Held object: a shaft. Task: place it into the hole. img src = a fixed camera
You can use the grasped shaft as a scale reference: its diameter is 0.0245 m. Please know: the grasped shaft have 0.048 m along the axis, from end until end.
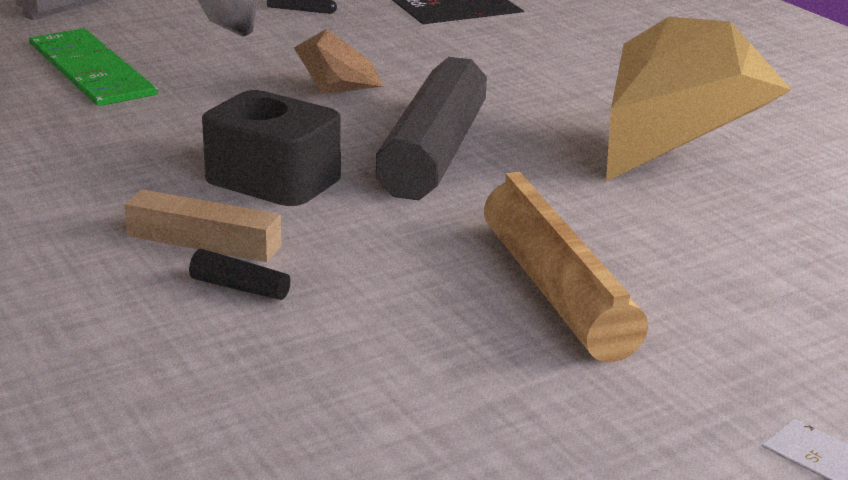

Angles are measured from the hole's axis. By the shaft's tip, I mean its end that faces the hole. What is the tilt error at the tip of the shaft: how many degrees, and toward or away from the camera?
13.2° away from the camera

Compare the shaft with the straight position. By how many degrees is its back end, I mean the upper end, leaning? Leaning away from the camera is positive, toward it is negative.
-13.2°

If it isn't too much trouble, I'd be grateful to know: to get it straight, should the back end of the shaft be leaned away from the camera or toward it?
Away

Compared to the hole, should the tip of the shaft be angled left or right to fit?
Left.

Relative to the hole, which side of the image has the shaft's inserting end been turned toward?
Right

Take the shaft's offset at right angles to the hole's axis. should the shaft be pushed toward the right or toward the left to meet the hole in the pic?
toward the right

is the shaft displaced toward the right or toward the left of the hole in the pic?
toward the left
